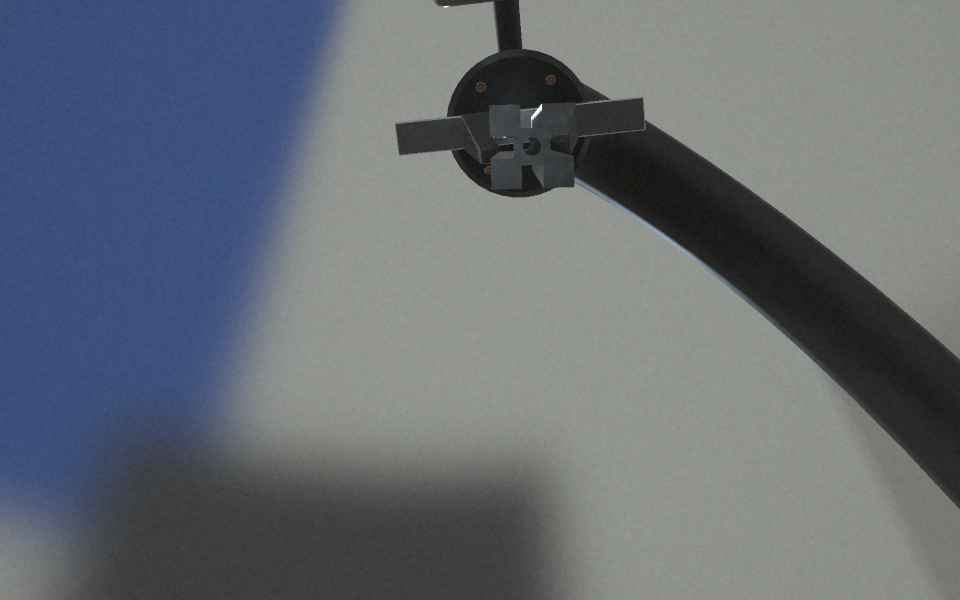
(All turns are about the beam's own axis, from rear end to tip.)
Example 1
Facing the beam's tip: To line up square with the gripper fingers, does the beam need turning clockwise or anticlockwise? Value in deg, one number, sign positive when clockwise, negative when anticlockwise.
-4
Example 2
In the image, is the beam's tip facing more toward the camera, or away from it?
Toward
